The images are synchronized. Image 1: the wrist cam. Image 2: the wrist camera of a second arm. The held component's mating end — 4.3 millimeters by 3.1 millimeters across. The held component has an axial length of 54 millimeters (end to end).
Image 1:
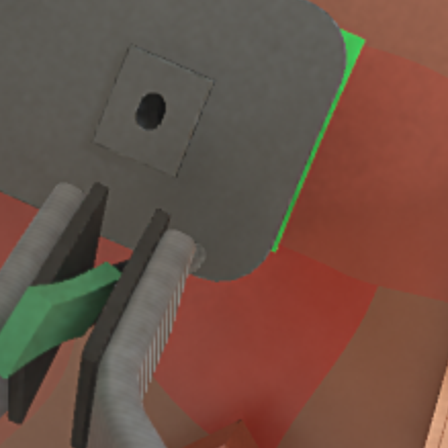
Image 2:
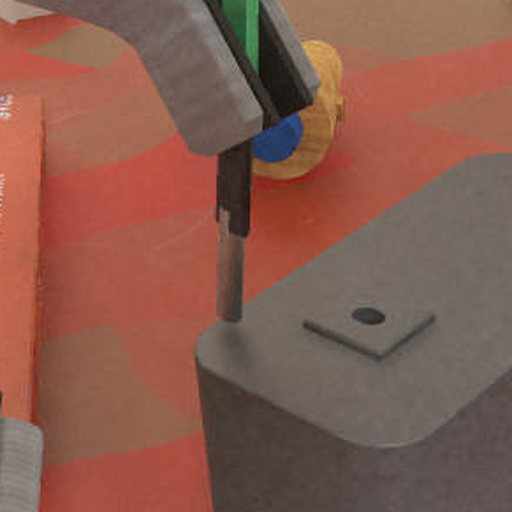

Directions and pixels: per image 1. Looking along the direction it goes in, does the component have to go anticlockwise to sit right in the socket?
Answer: Yes

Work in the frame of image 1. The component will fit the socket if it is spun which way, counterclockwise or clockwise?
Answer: counterclockwise

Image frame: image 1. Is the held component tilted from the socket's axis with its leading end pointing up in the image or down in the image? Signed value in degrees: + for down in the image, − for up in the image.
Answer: 5

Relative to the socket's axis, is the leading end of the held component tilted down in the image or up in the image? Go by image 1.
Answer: down

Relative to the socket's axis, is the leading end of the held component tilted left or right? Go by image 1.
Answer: right

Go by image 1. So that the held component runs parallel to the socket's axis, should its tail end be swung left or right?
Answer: right

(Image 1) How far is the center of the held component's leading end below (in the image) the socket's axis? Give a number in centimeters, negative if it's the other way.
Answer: 1.9

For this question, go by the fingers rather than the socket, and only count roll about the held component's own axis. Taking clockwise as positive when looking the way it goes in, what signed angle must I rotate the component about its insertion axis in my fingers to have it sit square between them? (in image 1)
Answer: -16°
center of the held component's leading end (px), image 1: (192, 257)
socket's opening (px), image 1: (150, 111)
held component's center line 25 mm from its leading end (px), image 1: (133, 282)
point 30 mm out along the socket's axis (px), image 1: (89, 120)
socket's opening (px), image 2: (368, 315)
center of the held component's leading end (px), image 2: (229, 316)
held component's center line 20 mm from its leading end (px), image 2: (233, 191)
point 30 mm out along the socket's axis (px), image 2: (360, 127)
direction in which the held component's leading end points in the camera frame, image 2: [0.00, 0.90, 0.44]
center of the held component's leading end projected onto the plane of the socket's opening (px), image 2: (229, 318)
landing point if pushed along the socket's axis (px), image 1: (192, 257)

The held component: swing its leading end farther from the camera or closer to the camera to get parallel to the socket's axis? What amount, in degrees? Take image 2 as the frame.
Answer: 4 deg farther

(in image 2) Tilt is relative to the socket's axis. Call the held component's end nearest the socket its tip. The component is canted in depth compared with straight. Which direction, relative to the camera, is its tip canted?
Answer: Toward the camera
